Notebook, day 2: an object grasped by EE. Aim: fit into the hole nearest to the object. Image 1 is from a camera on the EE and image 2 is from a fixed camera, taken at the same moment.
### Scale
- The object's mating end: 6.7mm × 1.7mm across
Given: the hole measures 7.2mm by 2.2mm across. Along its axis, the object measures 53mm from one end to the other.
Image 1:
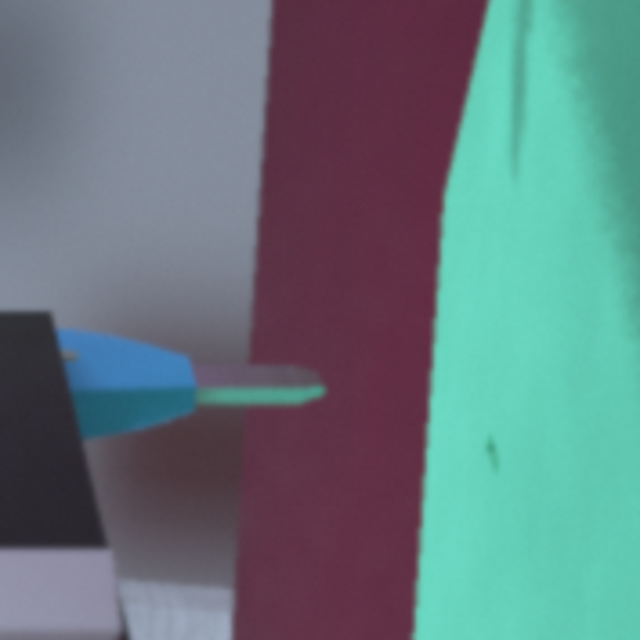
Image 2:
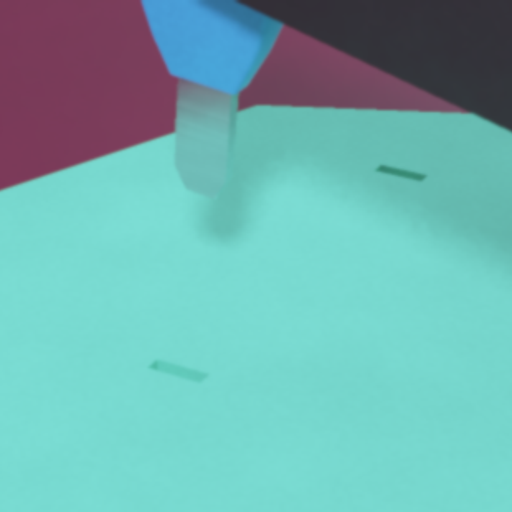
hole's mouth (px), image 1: [493, 454]
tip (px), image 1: [320, 383]
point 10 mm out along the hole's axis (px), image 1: [402, 448]
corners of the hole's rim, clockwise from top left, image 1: [489, 432], [499, 460], [497, 478], [486, 449]
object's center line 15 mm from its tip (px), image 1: [186, 383]
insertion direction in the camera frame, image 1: [0.99, 0.07, -0.09]
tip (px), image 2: [202, 192]
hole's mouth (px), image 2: [178, 370]
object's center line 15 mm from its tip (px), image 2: [208, 73]
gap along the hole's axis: 19.8 mm
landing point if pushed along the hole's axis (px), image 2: [206, 342]
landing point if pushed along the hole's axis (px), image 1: [501, 396]

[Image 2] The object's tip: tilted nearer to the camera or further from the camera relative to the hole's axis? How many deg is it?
5° further

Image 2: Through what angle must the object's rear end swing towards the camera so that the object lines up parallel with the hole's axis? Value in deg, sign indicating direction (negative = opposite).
-5

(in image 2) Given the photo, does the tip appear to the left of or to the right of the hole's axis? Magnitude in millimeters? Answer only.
3.4 mm right

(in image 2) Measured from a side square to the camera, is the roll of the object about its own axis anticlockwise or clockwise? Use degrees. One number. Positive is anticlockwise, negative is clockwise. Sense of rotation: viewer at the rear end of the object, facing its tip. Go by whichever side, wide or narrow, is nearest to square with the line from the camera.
-29

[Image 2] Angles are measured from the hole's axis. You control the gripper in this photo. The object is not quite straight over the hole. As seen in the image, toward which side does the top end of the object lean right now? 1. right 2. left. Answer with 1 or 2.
1

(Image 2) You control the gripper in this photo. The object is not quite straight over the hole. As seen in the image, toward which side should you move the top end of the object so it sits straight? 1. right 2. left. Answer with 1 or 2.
2

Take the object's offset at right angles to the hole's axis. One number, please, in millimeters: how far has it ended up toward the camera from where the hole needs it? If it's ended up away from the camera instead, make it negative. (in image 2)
-6.2 mm
